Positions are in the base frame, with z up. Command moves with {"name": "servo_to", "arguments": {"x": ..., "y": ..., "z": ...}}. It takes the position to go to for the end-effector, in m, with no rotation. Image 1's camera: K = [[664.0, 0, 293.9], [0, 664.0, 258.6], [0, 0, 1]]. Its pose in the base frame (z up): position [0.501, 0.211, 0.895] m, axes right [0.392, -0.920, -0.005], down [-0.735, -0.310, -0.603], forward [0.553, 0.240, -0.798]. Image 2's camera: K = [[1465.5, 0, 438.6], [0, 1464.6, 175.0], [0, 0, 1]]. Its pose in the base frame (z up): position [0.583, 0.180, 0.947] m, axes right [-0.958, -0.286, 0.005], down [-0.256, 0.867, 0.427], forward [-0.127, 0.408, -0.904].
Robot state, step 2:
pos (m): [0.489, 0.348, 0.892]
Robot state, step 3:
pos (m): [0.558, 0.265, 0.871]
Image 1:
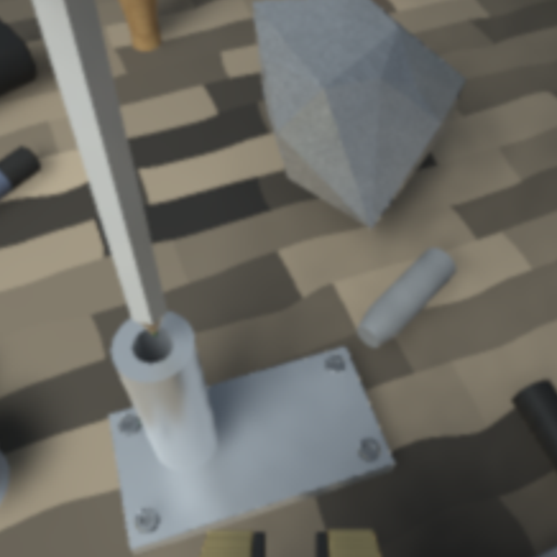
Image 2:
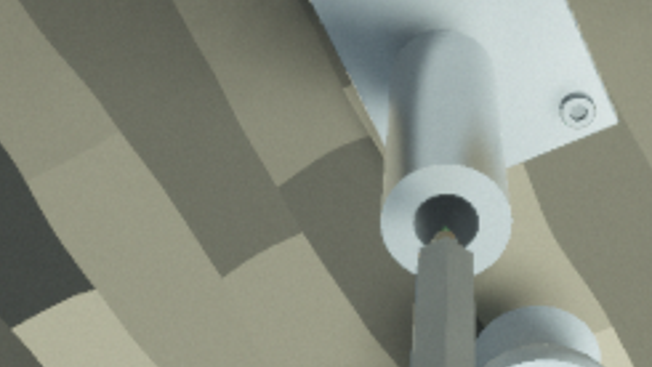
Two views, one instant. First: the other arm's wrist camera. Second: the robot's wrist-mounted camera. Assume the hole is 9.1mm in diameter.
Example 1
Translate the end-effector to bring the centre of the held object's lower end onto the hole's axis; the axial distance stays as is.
{"name": "servo_to", "arguments": {"x": 0.557, "y": 0.266, "z": 0.871}}
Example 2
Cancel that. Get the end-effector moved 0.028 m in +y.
{"name": "servo_to", "arguments": {"x": 0.558, "y": 0.293, "z": 0.871}}
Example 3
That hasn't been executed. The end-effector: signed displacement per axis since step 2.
[0.069, -0.083, -0.021]
